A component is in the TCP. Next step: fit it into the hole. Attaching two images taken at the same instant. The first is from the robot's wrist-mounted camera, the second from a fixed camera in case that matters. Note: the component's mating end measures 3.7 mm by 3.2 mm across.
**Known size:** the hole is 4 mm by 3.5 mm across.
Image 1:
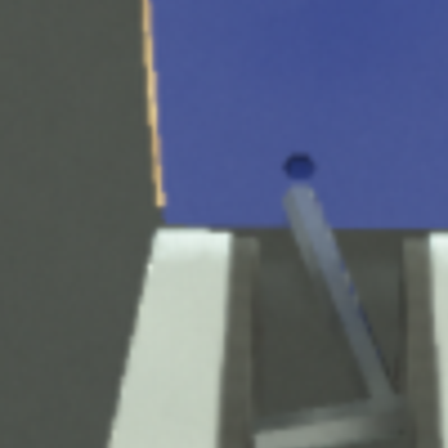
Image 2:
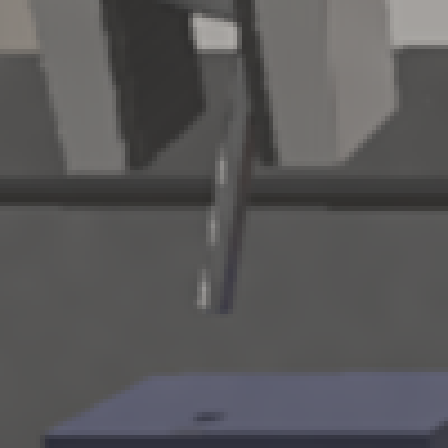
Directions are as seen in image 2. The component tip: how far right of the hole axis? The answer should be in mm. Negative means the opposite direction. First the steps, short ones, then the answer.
Tip at (215, 309), hole at (209, 417)
Gap along the axis ≈ 11.0 mm
Pushed straight in, it lands at (225, 409)
Its miss has a component of 15.8 px right
Scale that way ≈ 9.4 px/mm
Offset = 15.8 / 9.4 = 1.7 mm
Answer: 1.7

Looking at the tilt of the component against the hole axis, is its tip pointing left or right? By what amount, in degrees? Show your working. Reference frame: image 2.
Tip at (215, 309)
20 mm back along its center line: (241, 129)
If it were straight, that would be at (198, 125)
The difference has a component of 42.5 px right
At about 9.46 px/mm, that's 42.5 / 9.46 = 4.5 mm
Its tail end leans asin(4.5 / 20) = 13° that way, so its tip points left
Answer: 13° left

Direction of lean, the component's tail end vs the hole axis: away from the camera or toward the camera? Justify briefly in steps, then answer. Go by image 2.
If it were straight, the component would be seen about 81° from end-on
It's seen about 75° from end-on
Its tail end leans 81 - 75 = 6° toward the camera, so its tip points away from the camera
Answer: Toward

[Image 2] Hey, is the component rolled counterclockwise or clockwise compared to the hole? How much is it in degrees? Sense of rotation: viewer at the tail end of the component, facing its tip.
Can't tell exactly from this view: somewhere between 12° clockwise and 26° counterclockwise. A closer look or another angle would help.

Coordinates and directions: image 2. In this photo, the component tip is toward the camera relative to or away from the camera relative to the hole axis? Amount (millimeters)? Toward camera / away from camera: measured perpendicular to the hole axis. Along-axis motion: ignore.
3.6 mm away

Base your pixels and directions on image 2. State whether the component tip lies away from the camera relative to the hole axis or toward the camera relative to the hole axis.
Away
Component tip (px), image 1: (298, 196)
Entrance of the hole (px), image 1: (299, 167)
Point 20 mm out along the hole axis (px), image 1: (295, 280)
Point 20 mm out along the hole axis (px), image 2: (192, 233)
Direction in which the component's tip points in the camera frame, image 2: [-0.11, 0.97, 0.23]
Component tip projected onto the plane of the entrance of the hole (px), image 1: (301, 138)
